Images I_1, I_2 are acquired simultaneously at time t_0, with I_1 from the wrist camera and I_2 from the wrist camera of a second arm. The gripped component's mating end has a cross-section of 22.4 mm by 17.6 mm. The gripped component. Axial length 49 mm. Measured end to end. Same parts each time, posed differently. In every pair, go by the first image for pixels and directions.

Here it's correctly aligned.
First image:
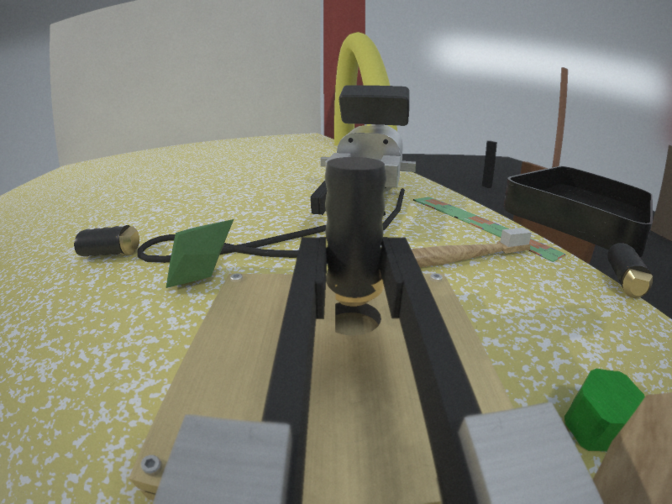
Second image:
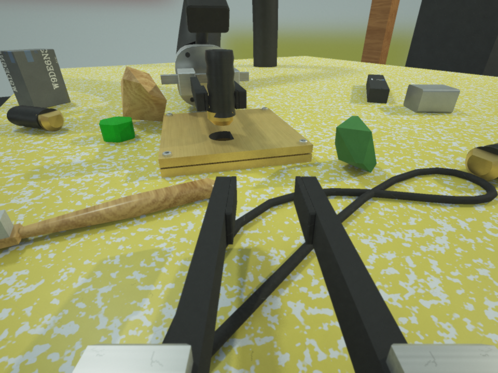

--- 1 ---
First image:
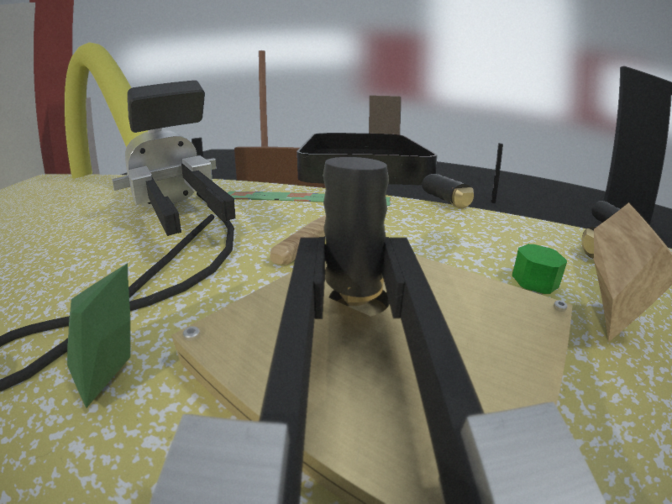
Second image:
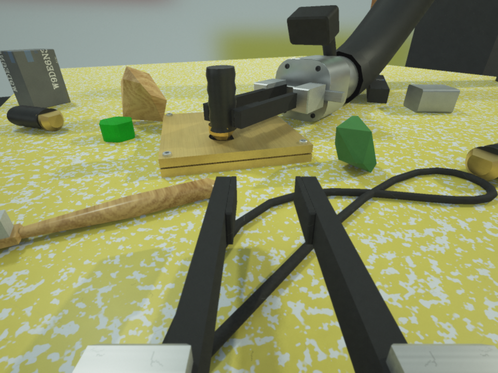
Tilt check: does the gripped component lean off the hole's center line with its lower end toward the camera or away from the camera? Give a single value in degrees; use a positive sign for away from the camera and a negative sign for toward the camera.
0
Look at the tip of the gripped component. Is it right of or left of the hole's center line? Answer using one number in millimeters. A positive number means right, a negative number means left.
-2.7
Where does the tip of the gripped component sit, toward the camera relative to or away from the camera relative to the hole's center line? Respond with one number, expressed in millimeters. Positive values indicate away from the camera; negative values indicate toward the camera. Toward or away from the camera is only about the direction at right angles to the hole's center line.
1.9
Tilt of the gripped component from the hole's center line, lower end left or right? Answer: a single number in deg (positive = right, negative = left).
0
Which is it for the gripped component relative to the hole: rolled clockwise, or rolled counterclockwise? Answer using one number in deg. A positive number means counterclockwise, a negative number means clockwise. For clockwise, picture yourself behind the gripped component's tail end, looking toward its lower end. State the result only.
-28
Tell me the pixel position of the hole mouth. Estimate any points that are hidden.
(359, 298)
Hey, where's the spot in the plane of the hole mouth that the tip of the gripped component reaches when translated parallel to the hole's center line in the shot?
(352, 295)
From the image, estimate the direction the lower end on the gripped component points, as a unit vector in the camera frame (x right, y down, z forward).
[0.00, 0.90, 0.43]

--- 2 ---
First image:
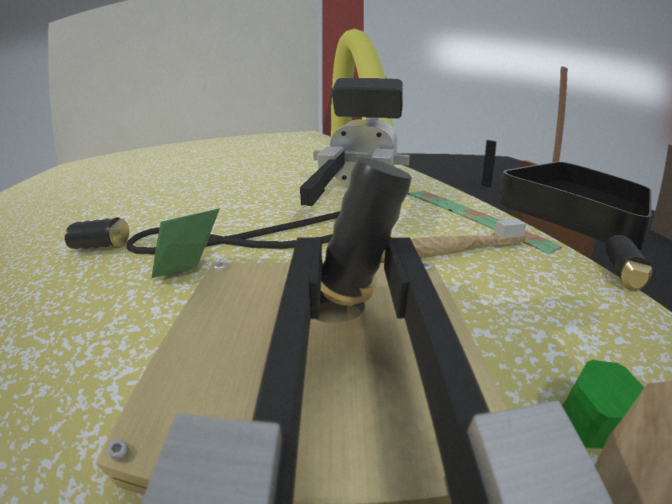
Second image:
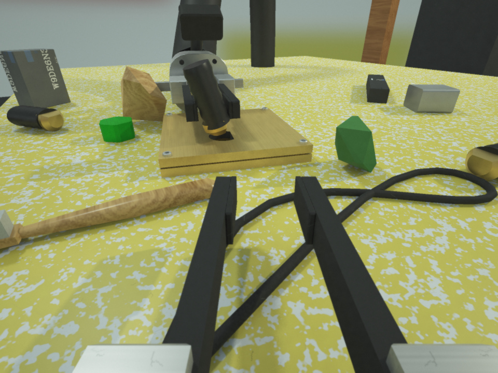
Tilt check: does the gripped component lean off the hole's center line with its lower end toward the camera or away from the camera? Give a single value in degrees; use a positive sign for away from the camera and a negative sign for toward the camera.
-1
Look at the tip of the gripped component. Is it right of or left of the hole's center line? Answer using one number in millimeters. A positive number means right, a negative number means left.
2.0
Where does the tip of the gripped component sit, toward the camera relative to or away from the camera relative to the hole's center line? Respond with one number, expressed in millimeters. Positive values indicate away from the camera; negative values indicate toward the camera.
1.2
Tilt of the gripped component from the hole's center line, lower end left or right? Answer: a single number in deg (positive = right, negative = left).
-17
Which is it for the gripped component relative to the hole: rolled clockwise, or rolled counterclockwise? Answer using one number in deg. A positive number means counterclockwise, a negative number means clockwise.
-12
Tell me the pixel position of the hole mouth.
(334, 304)
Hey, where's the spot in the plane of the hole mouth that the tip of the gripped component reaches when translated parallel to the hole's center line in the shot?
(339, 303)
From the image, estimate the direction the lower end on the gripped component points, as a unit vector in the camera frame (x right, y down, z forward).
[-0.29, 0.87, 0.40]
